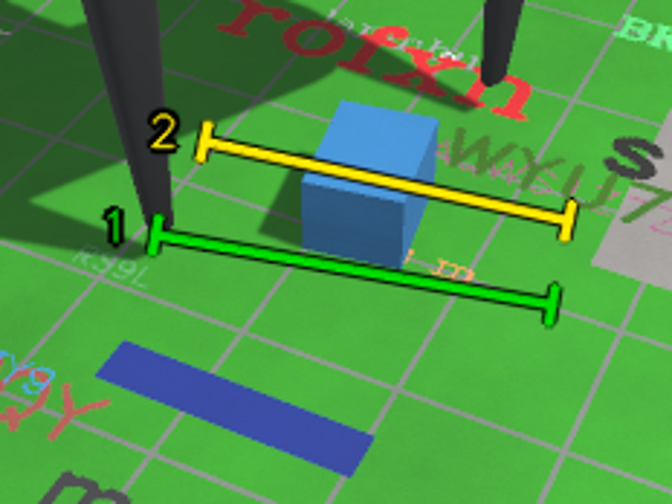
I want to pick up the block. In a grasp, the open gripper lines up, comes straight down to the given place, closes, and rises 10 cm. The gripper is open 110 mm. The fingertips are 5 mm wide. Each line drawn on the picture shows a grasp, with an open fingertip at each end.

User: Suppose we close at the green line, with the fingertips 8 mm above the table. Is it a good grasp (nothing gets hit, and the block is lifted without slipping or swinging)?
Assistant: No.
